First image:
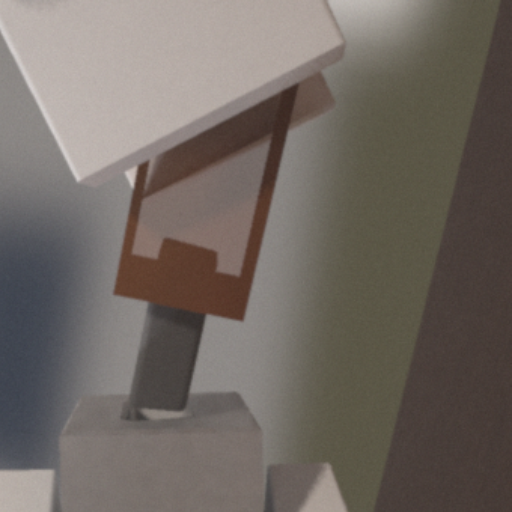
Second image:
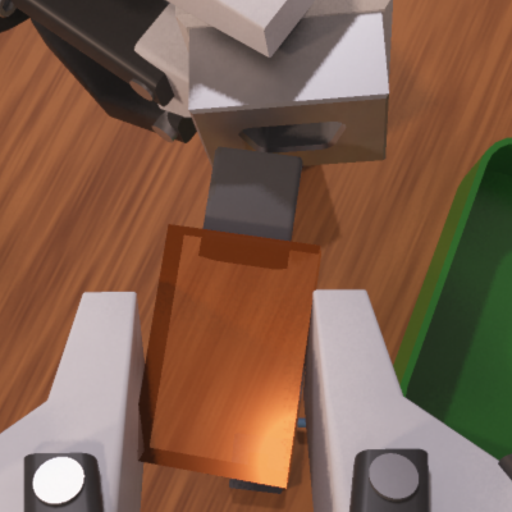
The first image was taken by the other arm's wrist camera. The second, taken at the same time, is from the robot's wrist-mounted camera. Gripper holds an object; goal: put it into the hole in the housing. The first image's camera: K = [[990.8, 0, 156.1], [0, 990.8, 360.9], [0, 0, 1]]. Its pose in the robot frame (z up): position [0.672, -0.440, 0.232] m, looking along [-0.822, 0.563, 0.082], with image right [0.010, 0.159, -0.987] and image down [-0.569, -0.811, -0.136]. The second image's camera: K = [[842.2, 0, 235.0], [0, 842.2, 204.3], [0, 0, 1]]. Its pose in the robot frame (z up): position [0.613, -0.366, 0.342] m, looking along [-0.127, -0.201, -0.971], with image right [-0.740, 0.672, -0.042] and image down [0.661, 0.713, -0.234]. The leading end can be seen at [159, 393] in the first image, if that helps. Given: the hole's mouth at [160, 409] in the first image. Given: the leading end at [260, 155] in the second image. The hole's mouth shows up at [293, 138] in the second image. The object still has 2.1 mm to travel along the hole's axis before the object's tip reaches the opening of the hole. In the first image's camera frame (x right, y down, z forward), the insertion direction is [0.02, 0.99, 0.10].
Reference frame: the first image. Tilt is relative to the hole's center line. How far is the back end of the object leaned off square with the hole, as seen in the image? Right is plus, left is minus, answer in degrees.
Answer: 13°
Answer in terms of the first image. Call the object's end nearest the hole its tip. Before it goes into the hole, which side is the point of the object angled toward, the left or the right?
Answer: It's angled toward the left.
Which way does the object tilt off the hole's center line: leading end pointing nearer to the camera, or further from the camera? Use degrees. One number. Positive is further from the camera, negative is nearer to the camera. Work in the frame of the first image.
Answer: +12
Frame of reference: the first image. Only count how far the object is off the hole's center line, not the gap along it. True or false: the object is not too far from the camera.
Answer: True
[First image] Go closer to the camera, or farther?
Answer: Farther.
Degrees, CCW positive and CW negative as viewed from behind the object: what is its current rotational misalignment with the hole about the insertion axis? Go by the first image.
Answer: -3°
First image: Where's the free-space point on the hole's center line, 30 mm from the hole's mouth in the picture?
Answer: [152, 101]
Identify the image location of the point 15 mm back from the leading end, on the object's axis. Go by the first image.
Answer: [191, 240]
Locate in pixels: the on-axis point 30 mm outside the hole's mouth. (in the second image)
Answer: [303, 374]
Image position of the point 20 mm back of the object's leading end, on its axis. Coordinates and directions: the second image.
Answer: [236, 312]
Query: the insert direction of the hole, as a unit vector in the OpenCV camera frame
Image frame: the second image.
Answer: [-0.01, -0.93, 0.38]
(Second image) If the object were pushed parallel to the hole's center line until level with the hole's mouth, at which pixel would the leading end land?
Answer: [260, 140]
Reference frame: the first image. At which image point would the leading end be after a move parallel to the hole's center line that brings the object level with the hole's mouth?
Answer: [159, 415]
